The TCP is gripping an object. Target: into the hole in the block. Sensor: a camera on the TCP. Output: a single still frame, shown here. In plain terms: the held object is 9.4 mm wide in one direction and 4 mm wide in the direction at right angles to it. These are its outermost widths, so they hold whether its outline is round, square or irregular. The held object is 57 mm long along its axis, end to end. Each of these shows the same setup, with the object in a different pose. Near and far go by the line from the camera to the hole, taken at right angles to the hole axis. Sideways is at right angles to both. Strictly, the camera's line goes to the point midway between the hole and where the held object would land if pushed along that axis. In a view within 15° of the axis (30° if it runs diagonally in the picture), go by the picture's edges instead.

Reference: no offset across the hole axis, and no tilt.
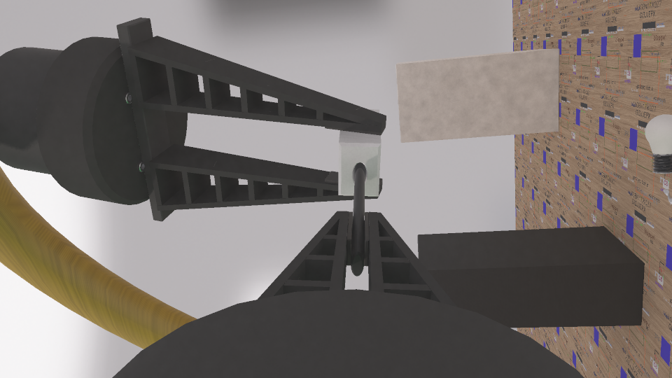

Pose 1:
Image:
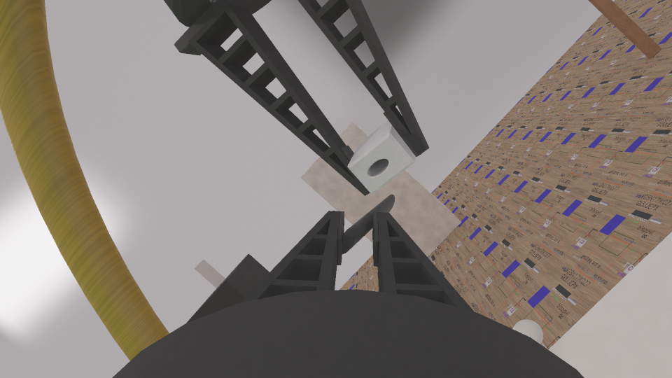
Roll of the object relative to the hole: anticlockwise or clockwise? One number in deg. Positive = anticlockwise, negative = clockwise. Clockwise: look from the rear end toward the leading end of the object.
26.0
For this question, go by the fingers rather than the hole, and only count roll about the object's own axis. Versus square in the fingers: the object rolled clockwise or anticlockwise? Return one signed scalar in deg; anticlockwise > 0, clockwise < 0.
-23.2
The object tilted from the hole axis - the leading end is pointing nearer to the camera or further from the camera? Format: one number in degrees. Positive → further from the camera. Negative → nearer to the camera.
7.9
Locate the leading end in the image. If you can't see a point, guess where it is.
[388, 204]
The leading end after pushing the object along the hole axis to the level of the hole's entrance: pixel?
[391, 190]
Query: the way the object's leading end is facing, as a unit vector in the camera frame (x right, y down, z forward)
[0.31, -0.17, 0.93]

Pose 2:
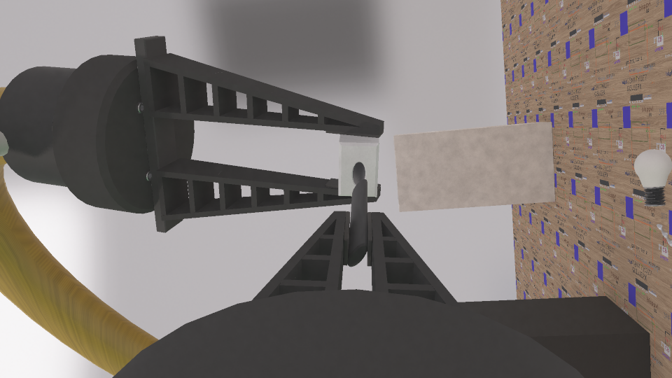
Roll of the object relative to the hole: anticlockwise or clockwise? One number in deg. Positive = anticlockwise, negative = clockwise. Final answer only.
-31.7
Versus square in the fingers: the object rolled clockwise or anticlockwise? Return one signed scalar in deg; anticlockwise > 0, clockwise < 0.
-31.7
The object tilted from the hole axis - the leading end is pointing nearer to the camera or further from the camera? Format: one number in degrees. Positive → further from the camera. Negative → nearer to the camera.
0.0
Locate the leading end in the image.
[359, 188]
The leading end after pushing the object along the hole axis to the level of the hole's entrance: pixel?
[359, 178]
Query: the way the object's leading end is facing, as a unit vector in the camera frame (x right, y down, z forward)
[0.05, -0.36, 0.93]

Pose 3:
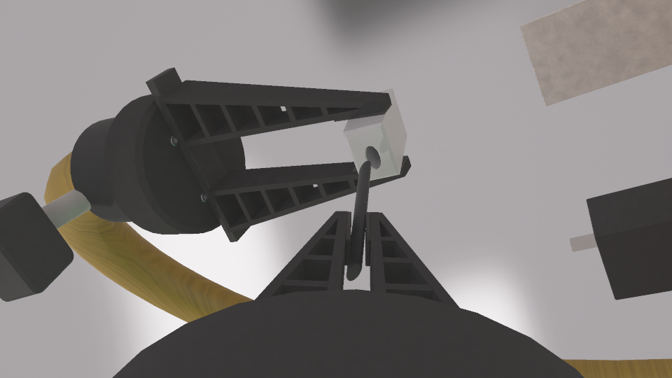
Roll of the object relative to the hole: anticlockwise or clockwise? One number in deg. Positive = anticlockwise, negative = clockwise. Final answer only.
-38.5
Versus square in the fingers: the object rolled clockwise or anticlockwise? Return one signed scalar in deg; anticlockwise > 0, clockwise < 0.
-18.0
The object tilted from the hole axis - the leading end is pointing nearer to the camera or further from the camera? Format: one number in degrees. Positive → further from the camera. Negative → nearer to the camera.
-3.3
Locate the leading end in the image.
[364, 169]
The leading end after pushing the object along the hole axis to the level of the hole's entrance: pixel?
[367, 160]
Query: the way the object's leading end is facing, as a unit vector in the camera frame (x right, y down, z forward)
[0.10, -0.59, 0.80]

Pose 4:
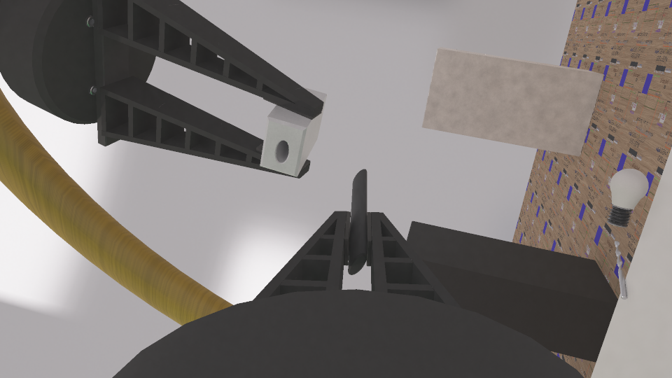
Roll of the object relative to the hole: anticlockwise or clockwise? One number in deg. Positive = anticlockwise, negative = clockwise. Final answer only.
-15.3
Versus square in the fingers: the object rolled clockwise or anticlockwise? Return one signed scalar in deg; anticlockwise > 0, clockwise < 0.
-27.7
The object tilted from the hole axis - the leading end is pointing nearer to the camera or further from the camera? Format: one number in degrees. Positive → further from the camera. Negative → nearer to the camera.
5.5
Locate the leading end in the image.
[359, 177]
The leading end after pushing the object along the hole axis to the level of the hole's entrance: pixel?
[362, 170]
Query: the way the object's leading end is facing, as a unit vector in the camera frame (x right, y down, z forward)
[0.05, -0.49, 0.87]
